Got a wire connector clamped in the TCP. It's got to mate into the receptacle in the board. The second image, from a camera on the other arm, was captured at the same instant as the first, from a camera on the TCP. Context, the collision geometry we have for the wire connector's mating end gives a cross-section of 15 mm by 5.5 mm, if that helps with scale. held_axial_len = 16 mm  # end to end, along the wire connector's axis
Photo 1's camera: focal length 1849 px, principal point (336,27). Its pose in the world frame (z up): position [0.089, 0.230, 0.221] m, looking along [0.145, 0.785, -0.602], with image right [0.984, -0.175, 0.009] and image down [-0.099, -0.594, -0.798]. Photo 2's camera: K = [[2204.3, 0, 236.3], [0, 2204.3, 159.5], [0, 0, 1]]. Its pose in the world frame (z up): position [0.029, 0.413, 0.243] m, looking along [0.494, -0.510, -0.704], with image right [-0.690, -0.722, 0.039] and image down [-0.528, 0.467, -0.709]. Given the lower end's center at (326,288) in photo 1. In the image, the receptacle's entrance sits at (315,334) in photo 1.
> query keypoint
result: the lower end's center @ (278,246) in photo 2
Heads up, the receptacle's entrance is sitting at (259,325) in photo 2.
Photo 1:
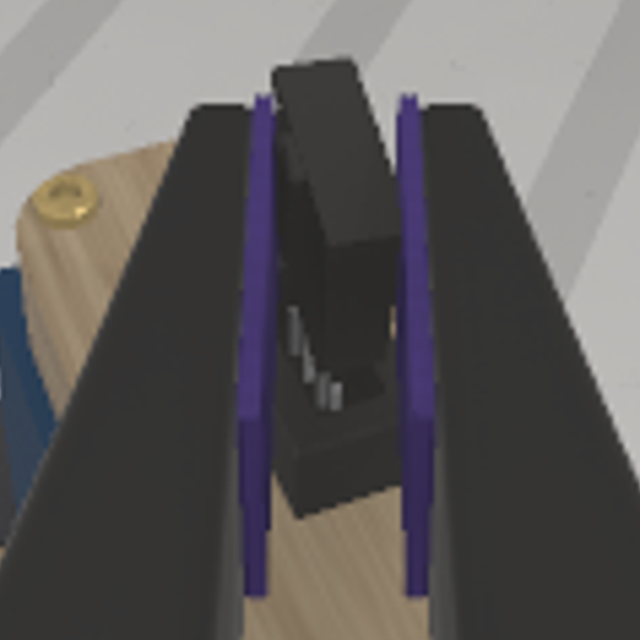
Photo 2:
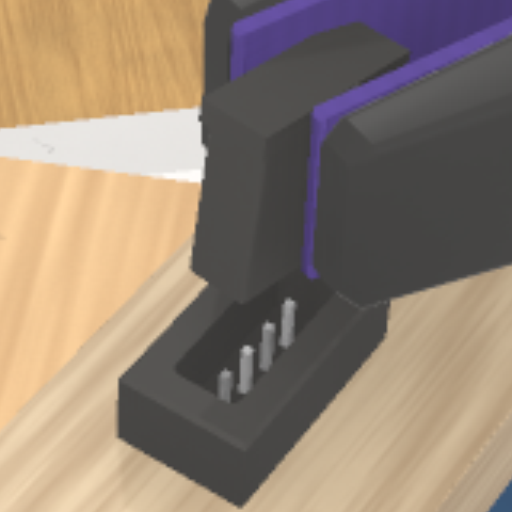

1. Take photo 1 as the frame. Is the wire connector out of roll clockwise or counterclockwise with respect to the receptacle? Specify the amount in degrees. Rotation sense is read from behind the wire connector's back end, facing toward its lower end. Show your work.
Across its lower end, its midline runs from (291,294) to (361,282)
Matched to the receptacle, that would run from (293,298) to (360,279)
So it's rolled about 8° clockwise
So: Clockwise, 8 degrees
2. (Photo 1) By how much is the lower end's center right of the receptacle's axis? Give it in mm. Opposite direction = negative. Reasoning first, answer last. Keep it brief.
Lower end at (326,288), receptacle at (315,334)
Gap along the axis ≈ 7.0 mm
Pushed straight in, it lands at (326,353)
Its miss has a component of 11.1 px right
Scale that way ≈ 12.74 px/mm
Offset = 11.1 / 12.74 = 0.9 mm
So: 0.9
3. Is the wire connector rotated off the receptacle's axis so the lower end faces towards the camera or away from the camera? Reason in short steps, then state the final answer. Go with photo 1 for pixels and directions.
If it were straight, the wire connector would be seen about 45° from end-on
It's seen about 37° from end-on
Its back end leans 45 - 37 = 8° towards the camera, so its lower end points away from the camera
So: Away
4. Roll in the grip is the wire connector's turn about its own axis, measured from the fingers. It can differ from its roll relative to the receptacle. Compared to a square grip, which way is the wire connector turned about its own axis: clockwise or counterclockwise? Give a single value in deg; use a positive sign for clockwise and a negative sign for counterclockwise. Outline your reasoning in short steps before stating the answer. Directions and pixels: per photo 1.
Across its lower end, its midline runs from (291,294) to (361,282)
Square in the fingers, that would run from (290,287) to (363,290)
So it's rolled about 14° counterclockwise
So: -14
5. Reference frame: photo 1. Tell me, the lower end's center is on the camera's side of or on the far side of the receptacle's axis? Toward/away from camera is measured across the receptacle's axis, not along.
Camera's side
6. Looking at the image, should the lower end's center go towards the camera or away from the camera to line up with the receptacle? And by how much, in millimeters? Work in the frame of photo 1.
Away, 2.0 mm
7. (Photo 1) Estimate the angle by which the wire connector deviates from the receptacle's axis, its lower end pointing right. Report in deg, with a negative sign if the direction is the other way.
-3
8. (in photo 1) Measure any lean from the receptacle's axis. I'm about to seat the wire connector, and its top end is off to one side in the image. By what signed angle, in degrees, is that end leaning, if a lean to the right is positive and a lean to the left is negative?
3°
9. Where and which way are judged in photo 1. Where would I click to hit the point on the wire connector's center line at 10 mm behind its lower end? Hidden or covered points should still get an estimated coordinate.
(335,203)
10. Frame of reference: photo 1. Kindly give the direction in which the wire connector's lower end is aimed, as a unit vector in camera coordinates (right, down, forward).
[-0.07, 0.70, 0.71]
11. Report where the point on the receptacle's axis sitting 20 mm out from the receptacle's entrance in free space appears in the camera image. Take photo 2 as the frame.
(272,141)
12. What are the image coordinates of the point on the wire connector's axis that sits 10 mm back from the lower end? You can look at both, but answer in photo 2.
(296,142)
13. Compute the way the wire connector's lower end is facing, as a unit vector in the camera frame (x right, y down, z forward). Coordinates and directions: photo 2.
[-0.12, 0.79, 0.60]
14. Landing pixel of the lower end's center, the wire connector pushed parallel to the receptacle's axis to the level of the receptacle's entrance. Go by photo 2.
(273,308)
